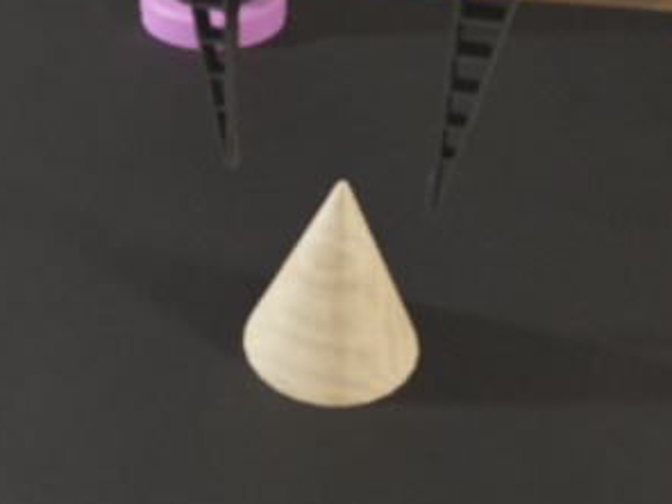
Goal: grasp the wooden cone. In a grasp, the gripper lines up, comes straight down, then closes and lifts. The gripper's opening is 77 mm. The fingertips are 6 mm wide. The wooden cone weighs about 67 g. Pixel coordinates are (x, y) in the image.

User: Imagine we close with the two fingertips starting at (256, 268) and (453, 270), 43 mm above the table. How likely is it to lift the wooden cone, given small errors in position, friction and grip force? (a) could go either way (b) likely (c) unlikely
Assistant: a
